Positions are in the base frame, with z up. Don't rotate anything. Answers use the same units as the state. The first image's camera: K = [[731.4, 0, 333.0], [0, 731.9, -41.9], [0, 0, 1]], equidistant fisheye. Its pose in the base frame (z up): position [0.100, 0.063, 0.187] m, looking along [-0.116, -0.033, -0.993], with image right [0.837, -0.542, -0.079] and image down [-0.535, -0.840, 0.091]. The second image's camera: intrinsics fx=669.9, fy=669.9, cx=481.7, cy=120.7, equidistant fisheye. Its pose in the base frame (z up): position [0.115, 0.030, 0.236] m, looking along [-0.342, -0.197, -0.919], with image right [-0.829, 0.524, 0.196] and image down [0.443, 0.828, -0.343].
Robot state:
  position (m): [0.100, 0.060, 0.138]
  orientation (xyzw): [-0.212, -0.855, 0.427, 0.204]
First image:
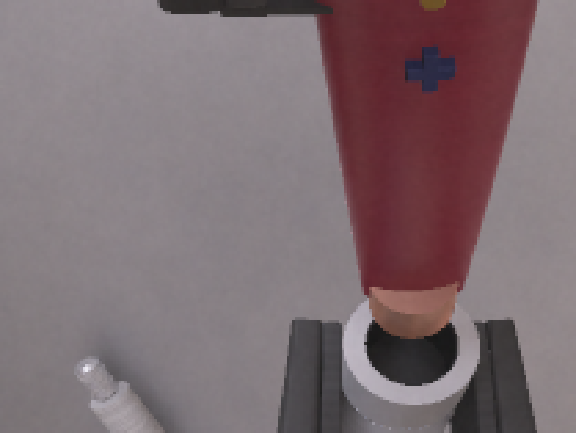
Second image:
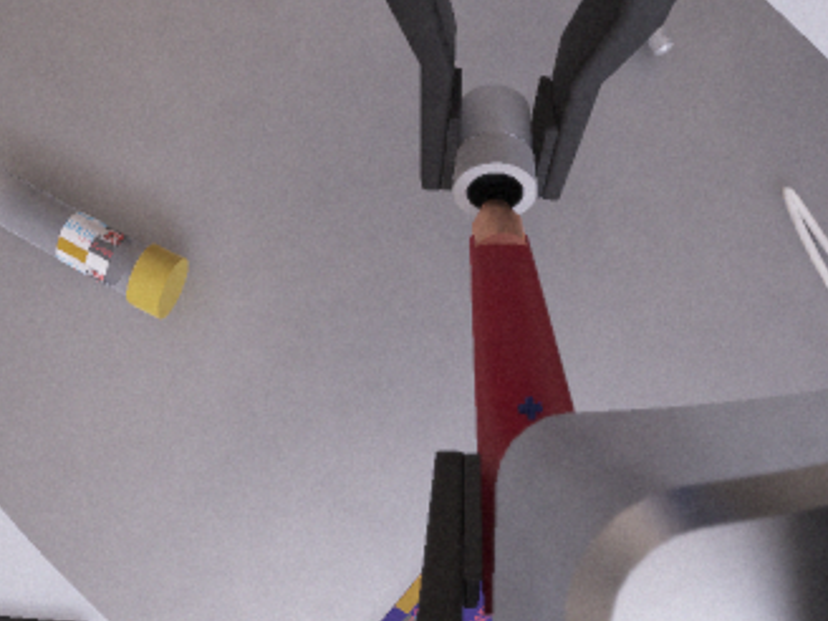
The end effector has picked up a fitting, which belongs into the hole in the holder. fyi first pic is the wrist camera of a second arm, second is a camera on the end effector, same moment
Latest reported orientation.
[-0.212, -0.855, 0.427, 0.204]
